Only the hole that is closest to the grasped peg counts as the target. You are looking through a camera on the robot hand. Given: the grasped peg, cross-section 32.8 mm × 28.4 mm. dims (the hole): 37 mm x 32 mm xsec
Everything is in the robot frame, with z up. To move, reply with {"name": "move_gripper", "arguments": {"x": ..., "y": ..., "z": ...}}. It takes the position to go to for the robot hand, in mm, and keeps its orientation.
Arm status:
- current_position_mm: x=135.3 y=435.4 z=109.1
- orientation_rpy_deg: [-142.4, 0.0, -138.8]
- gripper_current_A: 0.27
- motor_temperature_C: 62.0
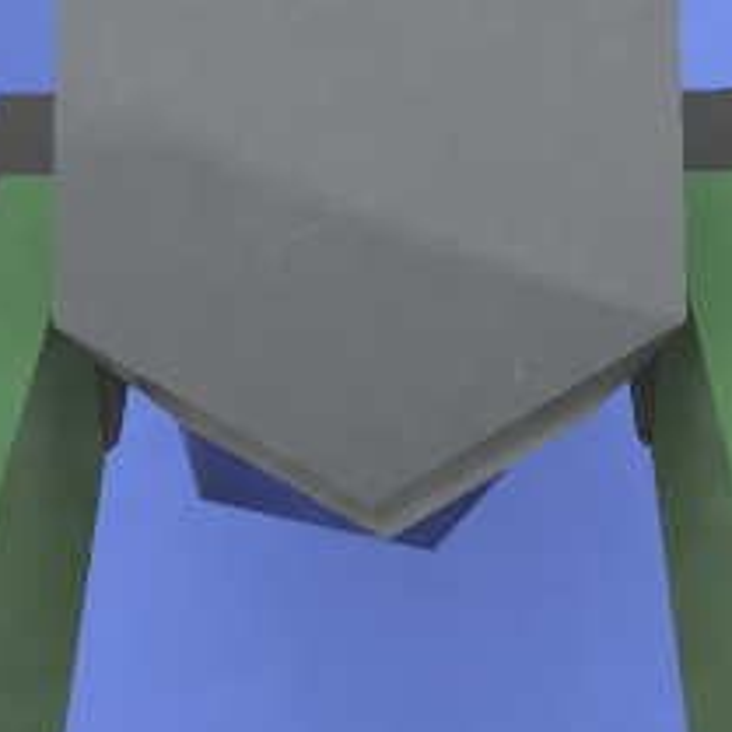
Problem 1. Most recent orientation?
[-142.4, 0.0, -138.8]

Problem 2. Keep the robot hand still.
{"name": "move_gripper", "arguments": {"x": 135.3, "y": 435.4, "z": 109.1}}
